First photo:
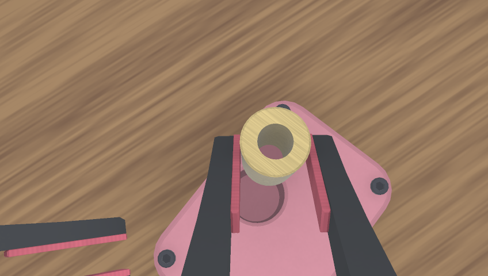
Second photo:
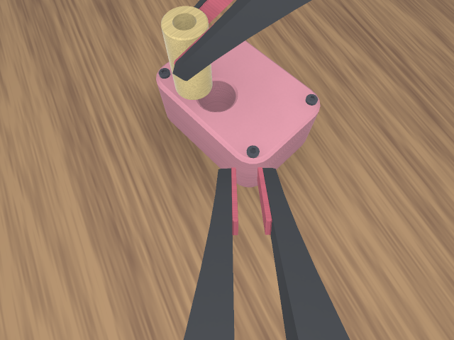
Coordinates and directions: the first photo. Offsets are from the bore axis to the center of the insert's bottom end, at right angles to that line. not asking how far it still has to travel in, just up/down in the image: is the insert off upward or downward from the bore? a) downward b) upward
b

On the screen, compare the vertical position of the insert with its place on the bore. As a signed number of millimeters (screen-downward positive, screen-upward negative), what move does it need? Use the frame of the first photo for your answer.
+10.0 mm

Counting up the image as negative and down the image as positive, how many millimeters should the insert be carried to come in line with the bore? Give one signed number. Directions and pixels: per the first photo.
+10.0 mm

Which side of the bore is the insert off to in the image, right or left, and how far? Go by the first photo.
Right, 3.5 mm

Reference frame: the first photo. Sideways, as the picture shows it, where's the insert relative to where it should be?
Too far right
